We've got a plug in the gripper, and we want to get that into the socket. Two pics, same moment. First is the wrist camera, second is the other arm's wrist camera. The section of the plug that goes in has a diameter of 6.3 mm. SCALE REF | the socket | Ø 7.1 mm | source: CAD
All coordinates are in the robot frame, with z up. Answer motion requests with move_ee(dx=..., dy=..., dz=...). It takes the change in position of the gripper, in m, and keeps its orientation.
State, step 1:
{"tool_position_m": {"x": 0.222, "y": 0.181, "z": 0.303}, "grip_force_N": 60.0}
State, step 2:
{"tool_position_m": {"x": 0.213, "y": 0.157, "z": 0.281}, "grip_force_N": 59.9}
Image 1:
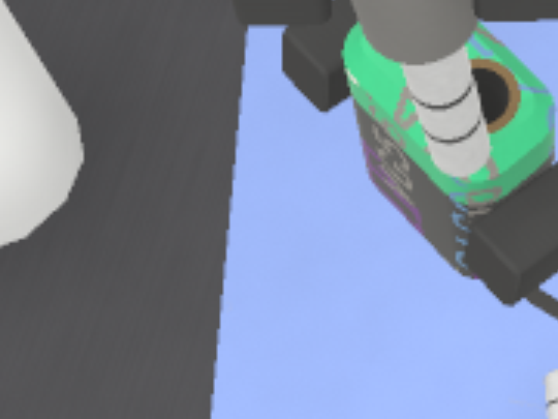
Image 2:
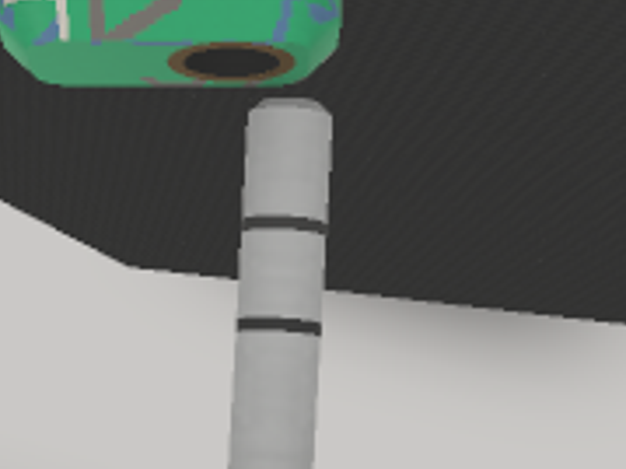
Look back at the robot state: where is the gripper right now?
{"x": 0.213, "y": 0.157, "z": 0.281}
